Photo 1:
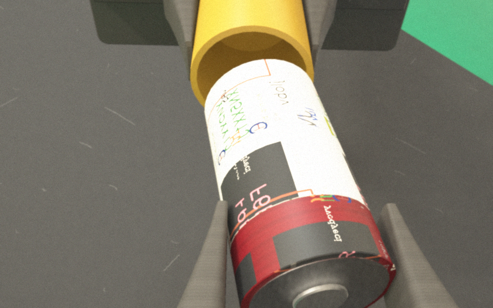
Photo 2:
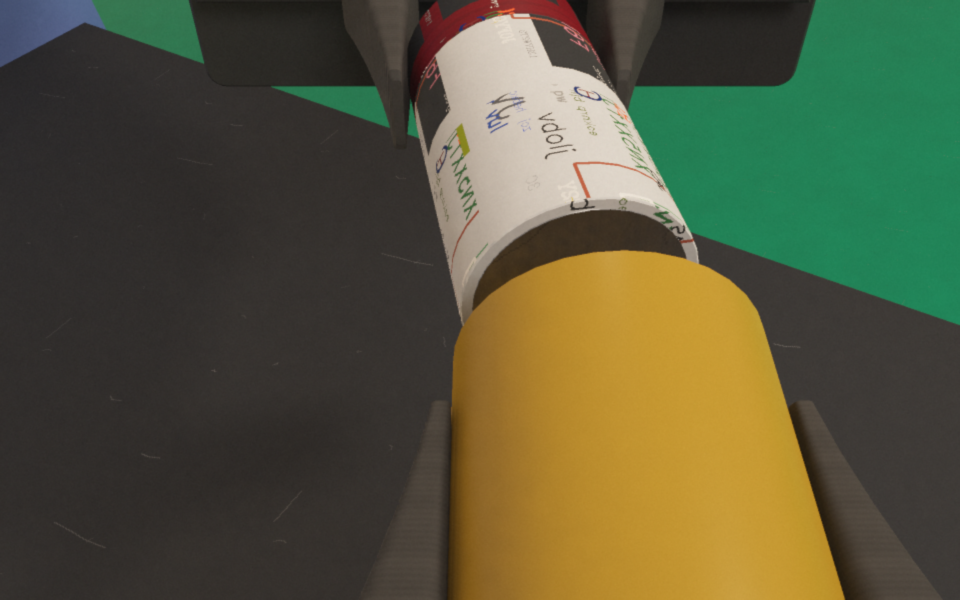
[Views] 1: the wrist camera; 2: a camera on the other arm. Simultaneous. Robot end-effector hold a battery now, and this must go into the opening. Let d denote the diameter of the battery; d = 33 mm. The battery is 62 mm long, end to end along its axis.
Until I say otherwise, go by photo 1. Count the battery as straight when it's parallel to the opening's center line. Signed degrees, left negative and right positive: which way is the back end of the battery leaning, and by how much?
+10°

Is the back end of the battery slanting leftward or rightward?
It slants rightward.

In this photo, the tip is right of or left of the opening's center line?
right

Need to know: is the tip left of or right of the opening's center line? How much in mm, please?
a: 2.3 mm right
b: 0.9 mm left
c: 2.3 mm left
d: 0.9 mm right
a

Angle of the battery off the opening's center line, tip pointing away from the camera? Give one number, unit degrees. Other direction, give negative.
-1

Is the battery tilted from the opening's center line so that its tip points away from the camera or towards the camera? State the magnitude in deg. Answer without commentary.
1° towards
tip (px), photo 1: (260, 105)
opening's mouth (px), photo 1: (251, 80)
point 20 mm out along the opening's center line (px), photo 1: (252, 123)
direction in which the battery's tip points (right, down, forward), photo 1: [-0.18, -0.72, 0.67]
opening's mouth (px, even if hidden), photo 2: (607, 364)
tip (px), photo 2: (580, 295)
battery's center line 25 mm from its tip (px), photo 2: (539, 182)
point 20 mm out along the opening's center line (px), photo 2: (592, 255)
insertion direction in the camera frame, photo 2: [0.00, 0.71, -0.70]
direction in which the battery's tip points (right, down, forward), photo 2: [0.18, 0.70, -0.69]
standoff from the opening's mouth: 12.1 mm
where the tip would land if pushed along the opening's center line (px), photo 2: (588, 364)
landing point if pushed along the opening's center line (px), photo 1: (259, 80)
